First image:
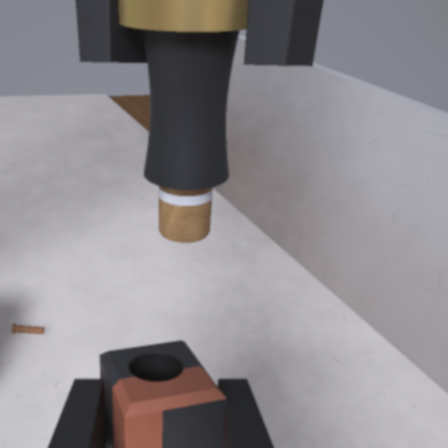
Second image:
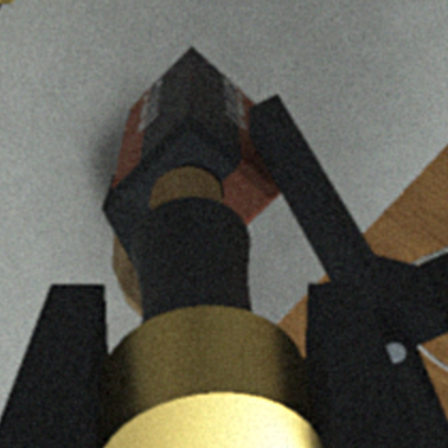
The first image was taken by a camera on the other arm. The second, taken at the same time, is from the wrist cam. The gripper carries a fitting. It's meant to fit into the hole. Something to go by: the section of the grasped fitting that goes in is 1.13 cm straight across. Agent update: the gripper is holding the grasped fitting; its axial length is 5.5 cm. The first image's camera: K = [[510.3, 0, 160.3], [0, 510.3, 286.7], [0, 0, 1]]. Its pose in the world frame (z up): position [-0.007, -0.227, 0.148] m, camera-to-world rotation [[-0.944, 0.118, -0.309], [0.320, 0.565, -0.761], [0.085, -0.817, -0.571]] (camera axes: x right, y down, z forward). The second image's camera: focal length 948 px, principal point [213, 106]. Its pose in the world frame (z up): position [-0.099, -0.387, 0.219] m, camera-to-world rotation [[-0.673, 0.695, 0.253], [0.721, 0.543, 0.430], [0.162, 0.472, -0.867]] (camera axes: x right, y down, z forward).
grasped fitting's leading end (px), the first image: [184, 231]
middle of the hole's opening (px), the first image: [156, 365]
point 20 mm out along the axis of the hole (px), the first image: [157, 282]
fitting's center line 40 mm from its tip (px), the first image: [190, 29]
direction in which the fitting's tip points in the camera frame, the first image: [0.00, 0.84, 0.54]
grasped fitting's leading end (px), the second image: [186, 195]
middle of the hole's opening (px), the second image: [191, 192]
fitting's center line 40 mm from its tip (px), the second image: [202, 380]
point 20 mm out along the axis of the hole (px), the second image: [189, 243]
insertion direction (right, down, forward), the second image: [-0.01, -0.35, 0.94]
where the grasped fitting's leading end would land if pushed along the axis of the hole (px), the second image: [188, 130]
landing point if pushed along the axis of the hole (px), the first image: [180, 340]
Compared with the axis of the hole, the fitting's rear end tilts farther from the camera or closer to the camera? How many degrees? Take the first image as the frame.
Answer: closer, 9°
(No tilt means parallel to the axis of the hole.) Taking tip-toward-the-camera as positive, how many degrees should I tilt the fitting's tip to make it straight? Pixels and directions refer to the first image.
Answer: 9 degrees
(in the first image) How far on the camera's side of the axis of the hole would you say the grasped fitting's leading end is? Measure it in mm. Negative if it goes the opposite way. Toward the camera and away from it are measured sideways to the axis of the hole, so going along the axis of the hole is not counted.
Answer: -11.6
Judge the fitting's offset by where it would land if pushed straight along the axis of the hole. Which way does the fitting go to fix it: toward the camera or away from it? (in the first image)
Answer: Toward the camera, 11.6 mm.
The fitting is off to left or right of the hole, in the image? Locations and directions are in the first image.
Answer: Right
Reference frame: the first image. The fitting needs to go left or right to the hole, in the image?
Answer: Left
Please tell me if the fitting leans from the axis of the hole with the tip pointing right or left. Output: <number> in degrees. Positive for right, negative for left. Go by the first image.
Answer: 0
